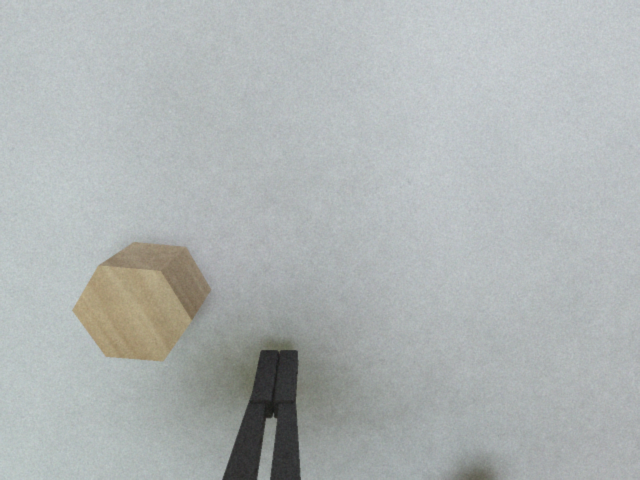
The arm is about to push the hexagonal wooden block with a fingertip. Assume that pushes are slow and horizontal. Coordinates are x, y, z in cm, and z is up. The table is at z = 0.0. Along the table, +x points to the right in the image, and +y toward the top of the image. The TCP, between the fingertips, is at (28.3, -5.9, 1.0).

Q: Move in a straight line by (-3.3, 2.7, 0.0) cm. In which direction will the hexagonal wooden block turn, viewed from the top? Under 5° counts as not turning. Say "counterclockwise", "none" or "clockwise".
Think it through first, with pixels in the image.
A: The push goes from (279, 357) to (187, 296).
In the image, it goes mostly left.
The center of mass is at (148, 299). Projected to the push's height, it's at (151, 295).
The push's line passes above the center of mass.
Pushing left, above the center of mass, turns it counterclockwise.
Answer: counterclockwise

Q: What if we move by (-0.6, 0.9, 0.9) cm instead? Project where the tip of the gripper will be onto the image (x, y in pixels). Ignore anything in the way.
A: (259, 350)
